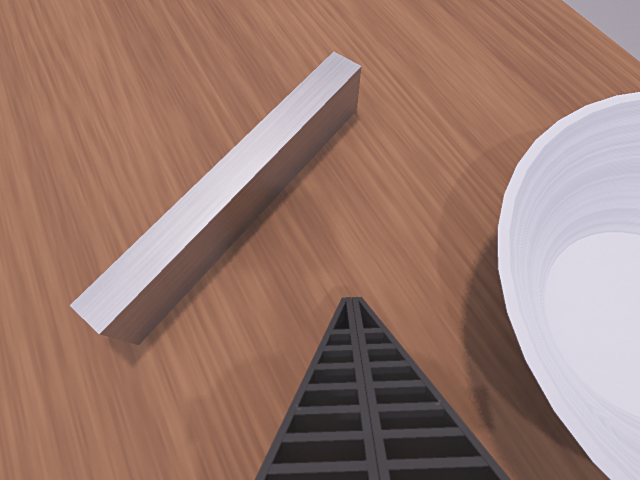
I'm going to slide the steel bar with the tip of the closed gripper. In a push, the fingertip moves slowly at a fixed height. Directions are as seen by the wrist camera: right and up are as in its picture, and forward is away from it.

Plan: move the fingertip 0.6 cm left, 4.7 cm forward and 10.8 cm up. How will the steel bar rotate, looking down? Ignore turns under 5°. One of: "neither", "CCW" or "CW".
CCW

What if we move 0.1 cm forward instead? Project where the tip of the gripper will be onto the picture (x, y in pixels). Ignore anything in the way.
(351, 311)
